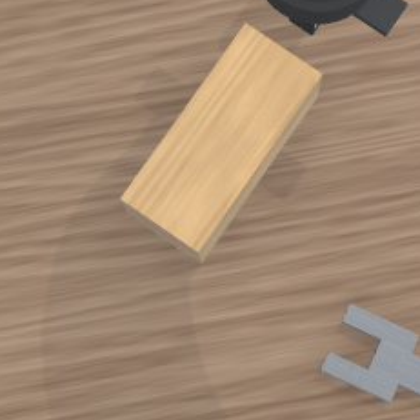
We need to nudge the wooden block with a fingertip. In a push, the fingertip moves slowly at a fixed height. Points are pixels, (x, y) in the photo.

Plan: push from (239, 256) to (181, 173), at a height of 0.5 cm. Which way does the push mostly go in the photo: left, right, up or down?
up

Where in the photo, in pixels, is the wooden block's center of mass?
(222, 146)

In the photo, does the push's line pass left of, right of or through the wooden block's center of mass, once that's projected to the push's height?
Left of it

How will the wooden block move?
It slides, and turns clockwise by about 40° (seen from above).
